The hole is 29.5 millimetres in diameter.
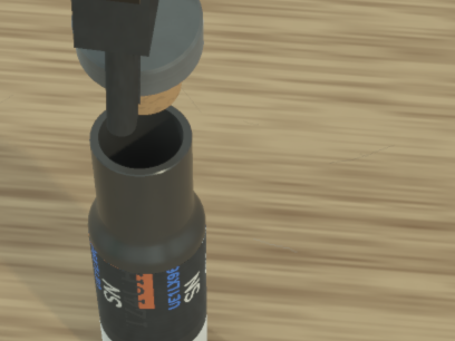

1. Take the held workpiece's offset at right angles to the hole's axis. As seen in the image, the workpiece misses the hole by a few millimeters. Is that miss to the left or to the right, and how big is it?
To the right, 2.4 mm
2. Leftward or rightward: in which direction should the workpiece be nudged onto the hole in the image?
Leftward
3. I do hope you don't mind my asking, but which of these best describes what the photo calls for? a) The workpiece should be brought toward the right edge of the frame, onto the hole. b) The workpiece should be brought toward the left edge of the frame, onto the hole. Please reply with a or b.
b
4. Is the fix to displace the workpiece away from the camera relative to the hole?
No
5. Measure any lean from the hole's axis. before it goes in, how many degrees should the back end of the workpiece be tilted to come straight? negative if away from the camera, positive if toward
-11.7°
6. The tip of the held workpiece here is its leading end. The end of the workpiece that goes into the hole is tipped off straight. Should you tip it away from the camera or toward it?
toward
